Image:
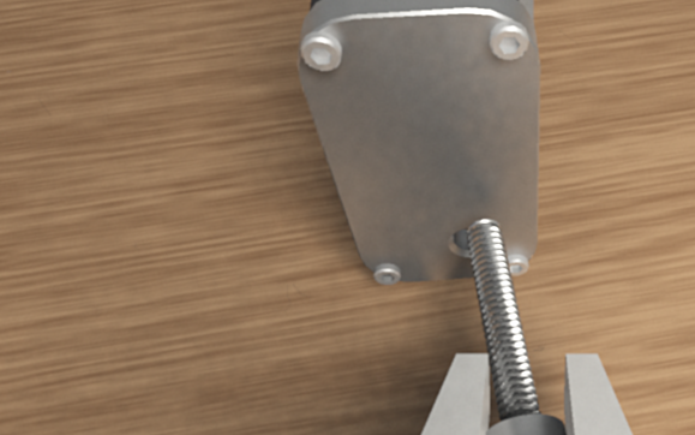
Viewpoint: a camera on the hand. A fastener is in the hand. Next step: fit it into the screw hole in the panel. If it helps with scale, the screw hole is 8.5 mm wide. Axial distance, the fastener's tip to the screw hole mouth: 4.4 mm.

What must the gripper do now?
Tilt the fastener's tail end 5.3° left and 2.8° to the far side, pivoting on its tip. Move the fastener 2.9 mm left and 9.8 mm to the far side. Then push it straight in.
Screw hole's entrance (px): (471, 243)
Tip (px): (483, 230)
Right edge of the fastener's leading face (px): (501, 228)
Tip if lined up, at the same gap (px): (472, 258)
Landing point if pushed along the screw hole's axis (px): (482, 214)
